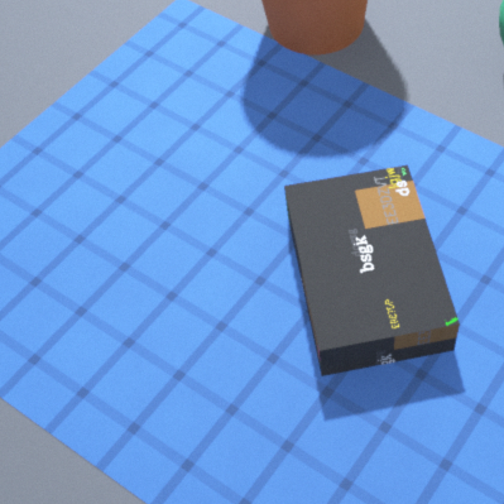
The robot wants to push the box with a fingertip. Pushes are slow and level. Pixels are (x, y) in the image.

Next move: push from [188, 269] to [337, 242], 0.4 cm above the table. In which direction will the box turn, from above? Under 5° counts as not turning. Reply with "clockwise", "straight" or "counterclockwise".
clockwise
